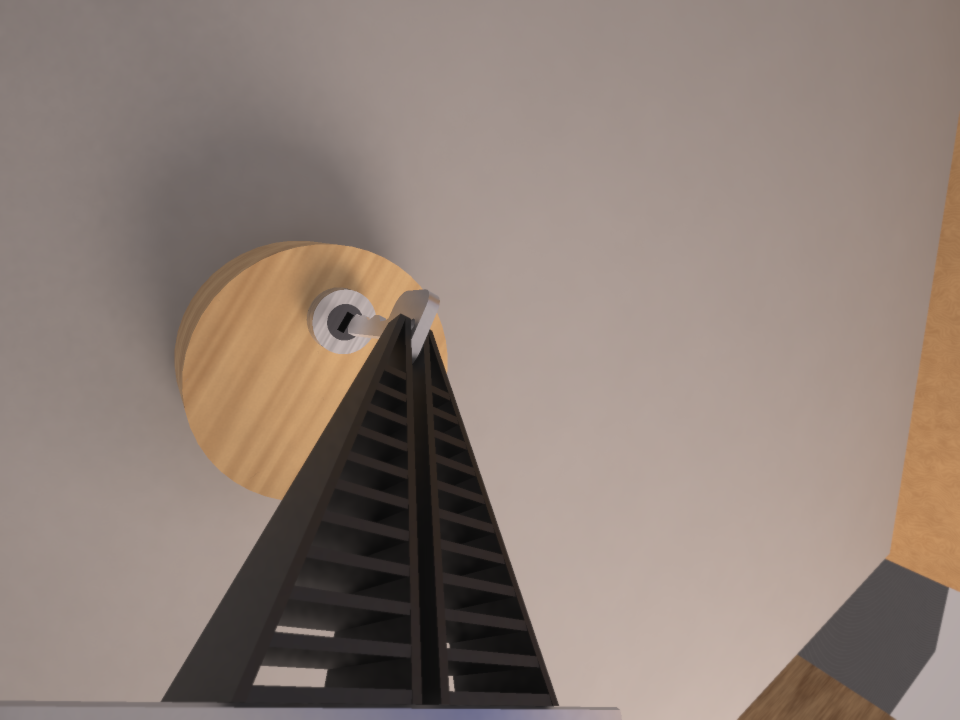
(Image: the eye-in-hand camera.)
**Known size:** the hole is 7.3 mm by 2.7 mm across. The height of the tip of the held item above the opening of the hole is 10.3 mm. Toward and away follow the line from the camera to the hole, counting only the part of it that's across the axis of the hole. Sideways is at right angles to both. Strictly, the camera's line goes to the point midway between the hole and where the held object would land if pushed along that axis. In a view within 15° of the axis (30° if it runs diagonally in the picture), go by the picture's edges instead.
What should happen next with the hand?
Tilt the held item's tail end 7 deg toward the bottom of the picture and 5 deg away from the viewer, pivoting on its leading end. Turn it 3 deg clockwise, as seen from its tail end. Shift the held item 1 mm away from the viewer. Then guide it straight in.

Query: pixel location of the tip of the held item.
(352, 324)

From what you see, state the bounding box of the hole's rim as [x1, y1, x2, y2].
[336, 311, 354, 333]

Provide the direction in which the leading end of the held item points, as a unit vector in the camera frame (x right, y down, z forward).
[-0.53, -0.08, 0.85]

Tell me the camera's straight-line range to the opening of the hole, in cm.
18.7 cm

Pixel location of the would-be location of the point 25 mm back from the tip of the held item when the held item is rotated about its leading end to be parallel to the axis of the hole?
(382, 338)

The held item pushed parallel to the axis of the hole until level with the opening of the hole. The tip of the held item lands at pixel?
(342, 319)
